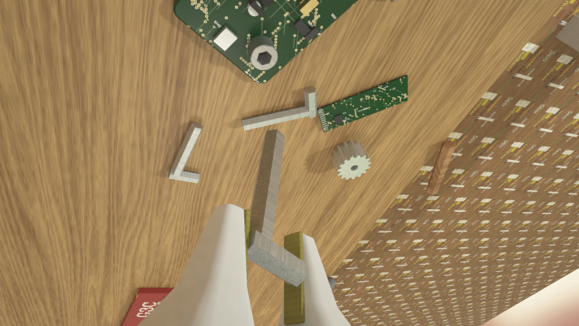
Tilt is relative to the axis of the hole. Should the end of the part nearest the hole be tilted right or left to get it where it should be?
left

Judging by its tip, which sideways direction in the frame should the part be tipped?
Left

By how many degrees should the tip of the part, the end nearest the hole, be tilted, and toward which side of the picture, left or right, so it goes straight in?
16.2° to the left

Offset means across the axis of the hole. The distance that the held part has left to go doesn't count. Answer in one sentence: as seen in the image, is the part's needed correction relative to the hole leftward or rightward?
Its needed correction is rightward.

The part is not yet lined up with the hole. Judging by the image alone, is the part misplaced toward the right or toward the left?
Toward the left

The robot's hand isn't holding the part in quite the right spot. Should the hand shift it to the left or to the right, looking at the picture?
It should shift it to the right.

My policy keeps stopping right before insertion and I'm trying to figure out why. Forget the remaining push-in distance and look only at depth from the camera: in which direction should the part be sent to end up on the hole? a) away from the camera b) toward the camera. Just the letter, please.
a

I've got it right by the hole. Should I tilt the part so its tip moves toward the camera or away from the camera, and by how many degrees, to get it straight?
Tip toward the camera, 7.6°

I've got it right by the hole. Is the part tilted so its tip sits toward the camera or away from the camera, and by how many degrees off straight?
Tip away from the camera, 7.6°
